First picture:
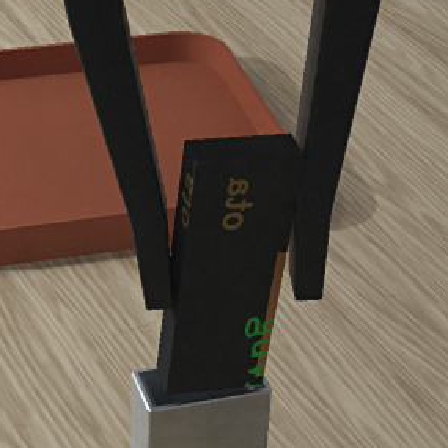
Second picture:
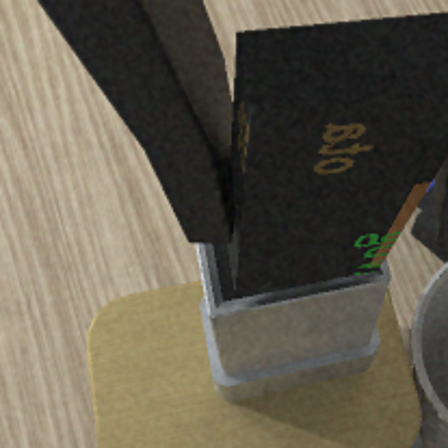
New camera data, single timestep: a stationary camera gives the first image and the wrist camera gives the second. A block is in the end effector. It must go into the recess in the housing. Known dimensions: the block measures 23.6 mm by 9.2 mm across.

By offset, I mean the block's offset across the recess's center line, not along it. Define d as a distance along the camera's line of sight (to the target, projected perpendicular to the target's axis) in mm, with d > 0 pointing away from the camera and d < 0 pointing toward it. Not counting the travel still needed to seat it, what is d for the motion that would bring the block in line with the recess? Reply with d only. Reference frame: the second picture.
0.8
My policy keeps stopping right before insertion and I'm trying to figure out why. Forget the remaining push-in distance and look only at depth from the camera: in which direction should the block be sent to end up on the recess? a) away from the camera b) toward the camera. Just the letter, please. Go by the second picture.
a
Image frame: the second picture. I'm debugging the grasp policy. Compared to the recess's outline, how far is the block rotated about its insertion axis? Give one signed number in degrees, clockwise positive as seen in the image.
2°
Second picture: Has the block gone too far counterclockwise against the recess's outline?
No
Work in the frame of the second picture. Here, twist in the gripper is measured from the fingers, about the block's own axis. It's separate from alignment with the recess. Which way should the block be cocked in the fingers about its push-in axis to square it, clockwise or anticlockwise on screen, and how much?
clockwise, 12°
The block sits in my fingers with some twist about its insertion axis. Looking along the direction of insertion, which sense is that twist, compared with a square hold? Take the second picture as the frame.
Counterclockwise
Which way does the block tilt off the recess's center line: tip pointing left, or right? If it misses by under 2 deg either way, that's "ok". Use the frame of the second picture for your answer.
left
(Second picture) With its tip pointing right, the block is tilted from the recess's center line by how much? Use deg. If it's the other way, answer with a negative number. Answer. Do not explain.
-4
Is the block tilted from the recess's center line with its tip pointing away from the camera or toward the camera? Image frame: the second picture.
away
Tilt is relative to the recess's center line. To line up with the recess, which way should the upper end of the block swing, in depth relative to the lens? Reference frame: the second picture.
Away from the lens
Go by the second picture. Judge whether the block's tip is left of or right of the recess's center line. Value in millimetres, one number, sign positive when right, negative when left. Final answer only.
1.7
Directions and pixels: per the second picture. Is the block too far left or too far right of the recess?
right
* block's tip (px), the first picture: (208,378)
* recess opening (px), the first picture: (201,379)
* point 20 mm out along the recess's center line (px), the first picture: (204,312)
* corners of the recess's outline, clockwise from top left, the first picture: (144,374), (243,358), (258,385), (157,402)
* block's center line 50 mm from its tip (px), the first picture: (235,207)
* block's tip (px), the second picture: (302,256)
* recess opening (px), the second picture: (292,253)
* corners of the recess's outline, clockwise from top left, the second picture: (211,238), (358,210), (373,268), (222,299)
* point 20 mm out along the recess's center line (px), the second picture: (294,204)
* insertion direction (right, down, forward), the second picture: [-0.08, 0.43, 0.90]
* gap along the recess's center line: 1.1 mm
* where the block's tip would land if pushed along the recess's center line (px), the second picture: (302,258)
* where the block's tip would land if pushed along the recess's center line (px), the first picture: (208,381)
